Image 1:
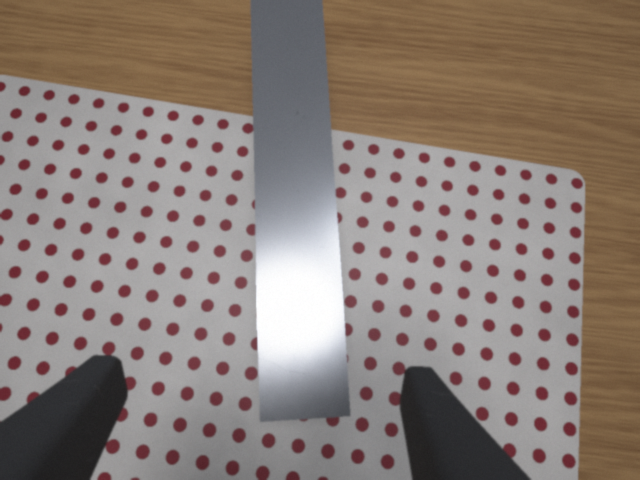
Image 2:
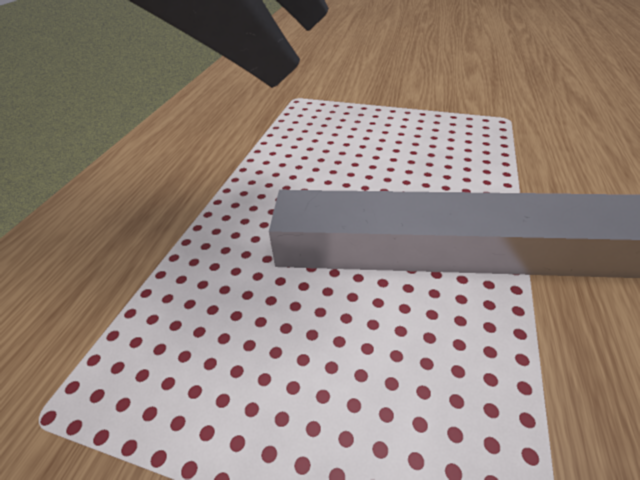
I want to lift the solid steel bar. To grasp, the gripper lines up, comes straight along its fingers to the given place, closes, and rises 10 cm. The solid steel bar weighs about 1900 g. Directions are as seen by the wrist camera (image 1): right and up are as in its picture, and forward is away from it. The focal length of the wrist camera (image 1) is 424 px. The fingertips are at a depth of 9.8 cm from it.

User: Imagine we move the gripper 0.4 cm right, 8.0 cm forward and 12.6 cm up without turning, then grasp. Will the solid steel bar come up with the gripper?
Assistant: No

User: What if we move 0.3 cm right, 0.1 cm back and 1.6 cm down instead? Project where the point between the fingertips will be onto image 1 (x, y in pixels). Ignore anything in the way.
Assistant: (277, 452)

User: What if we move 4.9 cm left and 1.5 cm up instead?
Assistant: (51, 316)

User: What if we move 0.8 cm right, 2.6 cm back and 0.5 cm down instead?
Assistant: (289, 459)

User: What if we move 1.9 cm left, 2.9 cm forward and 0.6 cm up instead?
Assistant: (212, 329)

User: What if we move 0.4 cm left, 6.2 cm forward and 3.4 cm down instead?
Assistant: (276, 415)

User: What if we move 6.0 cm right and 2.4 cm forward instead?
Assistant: (485, 353)

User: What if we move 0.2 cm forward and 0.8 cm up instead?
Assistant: (265, 343)
